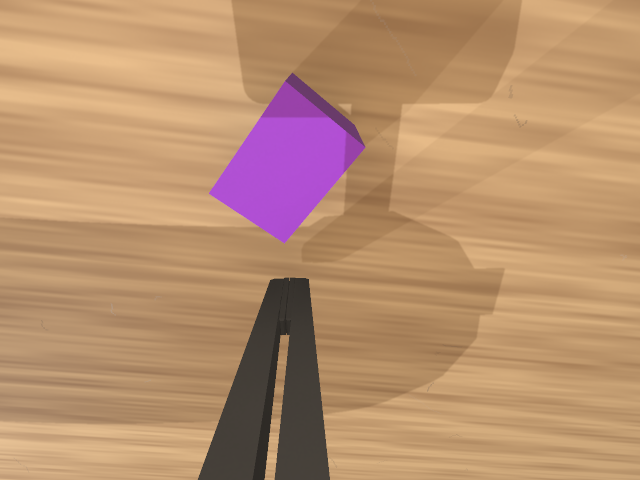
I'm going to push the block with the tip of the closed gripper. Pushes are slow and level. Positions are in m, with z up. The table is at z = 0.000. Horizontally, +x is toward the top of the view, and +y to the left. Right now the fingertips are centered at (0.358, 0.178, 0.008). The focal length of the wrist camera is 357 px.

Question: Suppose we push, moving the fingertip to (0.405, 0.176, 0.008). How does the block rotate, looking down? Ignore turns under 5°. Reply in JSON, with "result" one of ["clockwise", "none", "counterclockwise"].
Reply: {"result": "none"}
